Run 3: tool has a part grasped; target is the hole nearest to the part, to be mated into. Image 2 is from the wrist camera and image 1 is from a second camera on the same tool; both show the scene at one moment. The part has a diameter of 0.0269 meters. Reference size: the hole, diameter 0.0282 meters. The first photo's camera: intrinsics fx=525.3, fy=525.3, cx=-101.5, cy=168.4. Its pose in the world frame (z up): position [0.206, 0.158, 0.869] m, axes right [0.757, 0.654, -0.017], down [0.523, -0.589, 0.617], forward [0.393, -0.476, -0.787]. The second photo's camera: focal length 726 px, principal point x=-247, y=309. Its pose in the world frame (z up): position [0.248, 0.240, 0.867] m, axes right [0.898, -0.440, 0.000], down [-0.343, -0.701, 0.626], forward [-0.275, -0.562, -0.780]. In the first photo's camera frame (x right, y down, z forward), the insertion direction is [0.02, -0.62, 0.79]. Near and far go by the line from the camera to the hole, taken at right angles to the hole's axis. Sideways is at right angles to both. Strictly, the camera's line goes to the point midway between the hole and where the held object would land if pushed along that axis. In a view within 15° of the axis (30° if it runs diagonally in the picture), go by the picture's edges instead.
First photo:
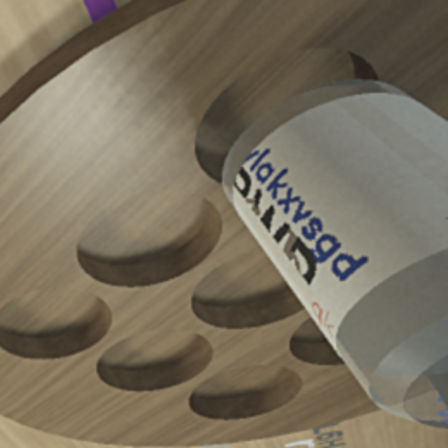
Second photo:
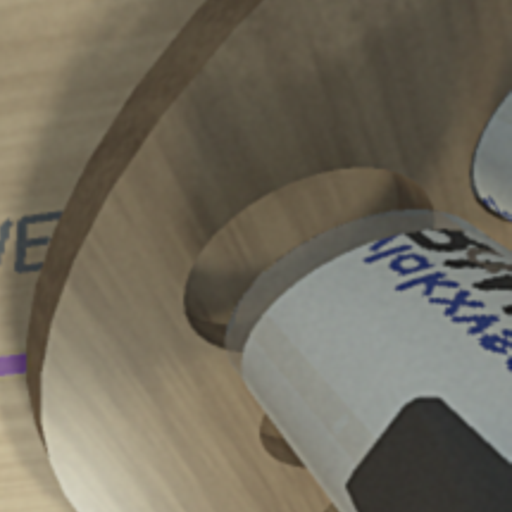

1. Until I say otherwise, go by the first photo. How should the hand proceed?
It's lined up and straight, so guide it straight in.
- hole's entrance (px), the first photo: x=283, y=125
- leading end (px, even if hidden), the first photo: x=306, y=148
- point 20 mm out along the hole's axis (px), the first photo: x=363, y=204
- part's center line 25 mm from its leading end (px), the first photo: x=427, y=268
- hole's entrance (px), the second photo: x=303, y=269
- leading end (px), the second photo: x=339, y=299
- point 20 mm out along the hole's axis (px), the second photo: x=418, y=382
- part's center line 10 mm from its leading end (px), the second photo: x=398, y=356
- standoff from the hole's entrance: 6.3 mm
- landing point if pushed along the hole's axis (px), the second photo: x=307, y=268
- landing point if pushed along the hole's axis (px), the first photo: x=284, y=126
